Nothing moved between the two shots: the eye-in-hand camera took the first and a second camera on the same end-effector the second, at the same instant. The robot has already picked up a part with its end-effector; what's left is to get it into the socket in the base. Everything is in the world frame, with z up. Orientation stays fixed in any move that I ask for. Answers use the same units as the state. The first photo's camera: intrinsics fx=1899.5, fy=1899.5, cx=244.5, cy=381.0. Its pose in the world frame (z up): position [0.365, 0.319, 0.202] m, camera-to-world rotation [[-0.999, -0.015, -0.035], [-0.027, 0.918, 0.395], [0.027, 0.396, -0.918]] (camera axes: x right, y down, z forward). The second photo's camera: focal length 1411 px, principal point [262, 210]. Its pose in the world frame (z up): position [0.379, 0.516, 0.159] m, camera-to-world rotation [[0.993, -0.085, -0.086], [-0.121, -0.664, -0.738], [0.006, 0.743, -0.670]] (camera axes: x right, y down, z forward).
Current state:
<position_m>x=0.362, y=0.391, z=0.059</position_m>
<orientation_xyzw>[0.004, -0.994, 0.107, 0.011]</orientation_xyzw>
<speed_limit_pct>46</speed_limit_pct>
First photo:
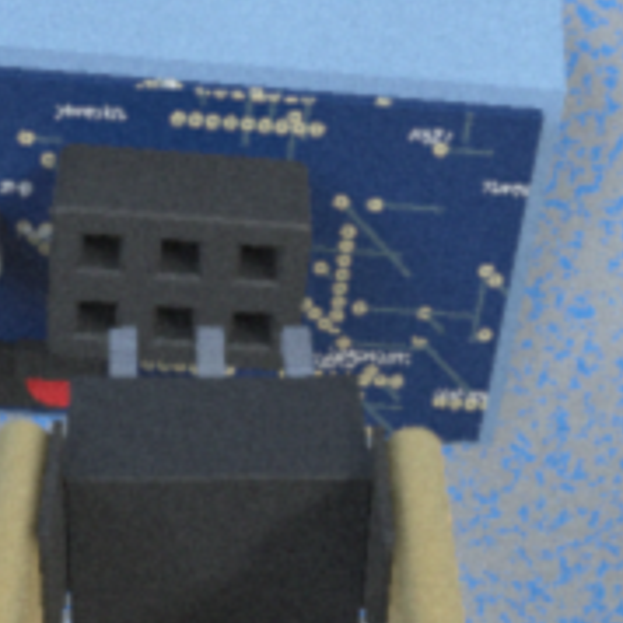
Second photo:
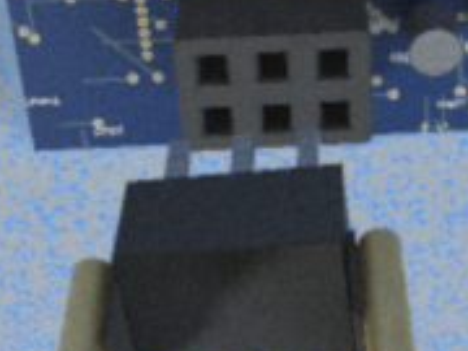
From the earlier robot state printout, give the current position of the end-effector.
x=0.362, y=0.391, z=0.059
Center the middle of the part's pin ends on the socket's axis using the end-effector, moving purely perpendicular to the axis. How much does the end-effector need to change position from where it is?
x=0.003, y=0.001, z=0.000
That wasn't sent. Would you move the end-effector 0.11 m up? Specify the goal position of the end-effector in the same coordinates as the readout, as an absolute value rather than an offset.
x=0.362, y=0.391, z=0.169
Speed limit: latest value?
46%
